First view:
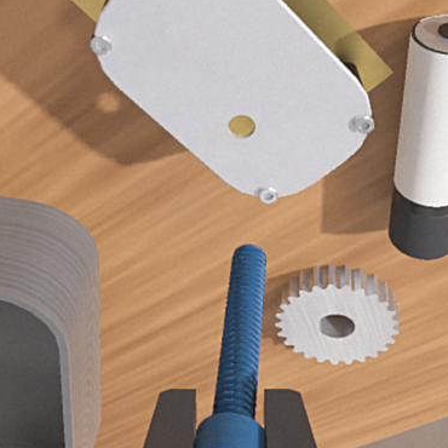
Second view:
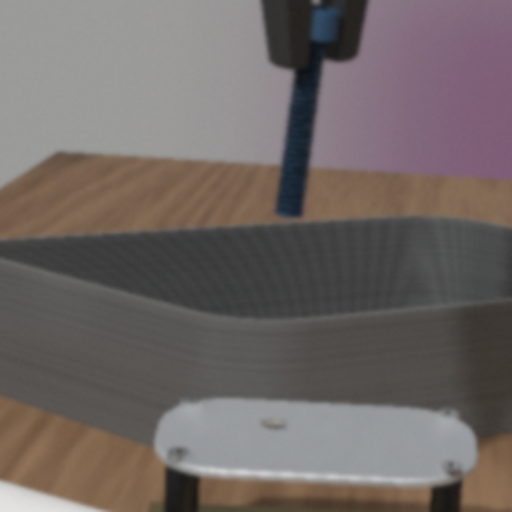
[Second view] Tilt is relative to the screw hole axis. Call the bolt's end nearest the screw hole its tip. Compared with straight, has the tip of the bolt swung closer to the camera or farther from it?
closer

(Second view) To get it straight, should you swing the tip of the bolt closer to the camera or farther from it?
farther

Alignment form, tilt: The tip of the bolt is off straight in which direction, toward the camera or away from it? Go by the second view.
The tip is off straight by 3° toward the camera.

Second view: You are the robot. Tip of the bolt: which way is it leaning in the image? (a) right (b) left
b

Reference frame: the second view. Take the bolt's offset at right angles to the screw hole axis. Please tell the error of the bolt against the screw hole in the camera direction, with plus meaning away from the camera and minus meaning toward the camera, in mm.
-1 mm
